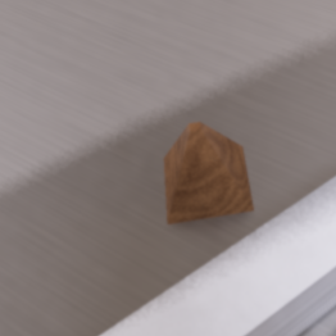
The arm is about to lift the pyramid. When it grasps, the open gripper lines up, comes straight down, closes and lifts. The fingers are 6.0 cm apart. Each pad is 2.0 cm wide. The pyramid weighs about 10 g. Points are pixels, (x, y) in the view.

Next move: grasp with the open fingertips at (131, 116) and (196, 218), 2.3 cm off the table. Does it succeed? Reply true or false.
false
